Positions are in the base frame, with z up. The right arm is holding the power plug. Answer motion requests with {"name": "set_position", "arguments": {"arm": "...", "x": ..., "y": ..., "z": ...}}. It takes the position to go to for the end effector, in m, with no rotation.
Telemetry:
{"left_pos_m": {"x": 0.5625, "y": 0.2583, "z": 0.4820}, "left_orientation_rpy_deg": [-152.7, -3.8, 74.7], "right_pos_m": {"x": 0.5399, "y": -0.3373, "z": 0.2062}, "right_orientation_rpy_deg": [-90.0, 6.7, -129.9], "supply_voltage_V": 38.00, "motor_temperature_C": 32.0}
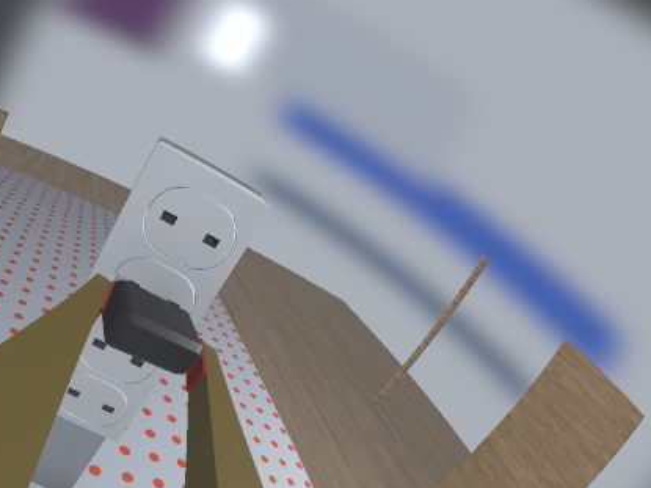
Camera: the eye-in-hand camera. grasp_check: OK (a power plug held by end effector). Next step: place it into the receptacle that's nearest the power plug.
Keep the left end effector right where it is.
{"name": "set_position", "arguments": {"arm": "left", "x": 0.5625, "y": 0.2583, "z": 0.4820}}
